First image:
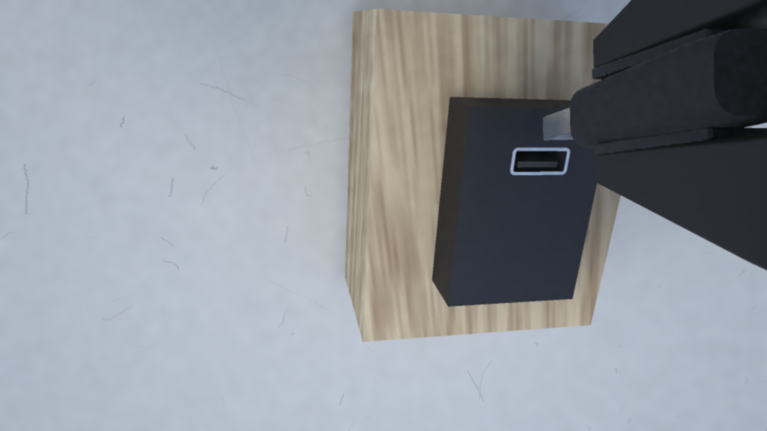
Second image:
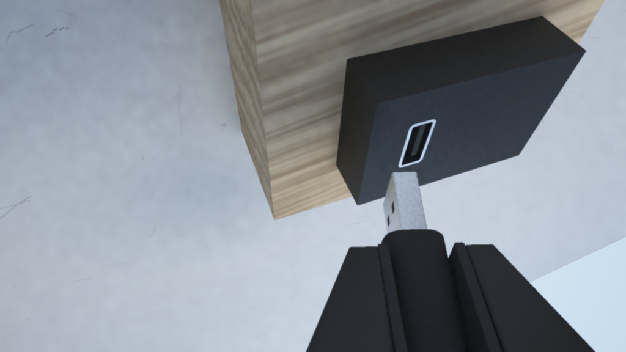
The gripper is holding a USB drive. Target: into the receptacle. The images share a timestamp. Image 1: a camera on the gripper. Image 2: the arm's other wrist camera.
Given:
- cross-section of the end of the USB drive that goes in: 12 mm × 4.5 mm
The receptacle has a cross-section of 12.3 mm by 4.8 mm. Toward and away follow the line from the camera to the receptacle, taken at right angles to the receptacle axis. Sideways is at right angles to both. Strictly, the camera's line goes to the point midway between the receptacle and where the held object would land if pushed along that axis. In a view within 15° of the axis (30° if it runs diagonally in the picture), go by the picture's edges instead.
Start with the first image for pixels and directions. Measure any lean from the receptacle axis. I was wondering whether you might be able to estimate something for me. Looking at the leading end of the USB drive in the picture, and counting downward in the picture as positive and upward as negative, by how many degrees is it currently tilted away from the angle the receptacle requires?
+17°

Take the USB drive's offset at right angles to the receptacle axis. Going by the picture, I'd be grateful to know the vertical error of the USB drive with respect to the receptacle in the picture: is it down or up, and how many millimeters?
Up, 8.6 mm

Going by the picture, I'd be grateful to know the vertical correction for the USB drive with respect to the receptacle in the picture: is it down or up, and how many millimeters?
Down, 8.6 mm

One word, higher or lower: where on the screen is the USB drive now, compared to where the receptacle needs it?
higher

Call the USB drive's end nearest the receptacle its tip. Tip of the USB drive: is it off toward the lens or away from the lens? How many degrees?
Away from the lens, 11°

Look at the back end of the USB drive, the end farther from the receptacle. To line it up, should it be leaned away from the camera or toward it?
Away

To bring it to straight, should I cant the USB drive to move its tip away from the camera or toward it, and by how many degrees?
Tip toward the camera, 11°

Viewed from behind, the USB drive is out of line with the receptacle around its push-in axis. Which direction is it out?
Counterclockwise

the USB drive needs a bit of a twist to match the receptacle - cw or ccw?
cw

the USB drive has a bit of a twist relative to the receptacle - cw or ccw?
ccw
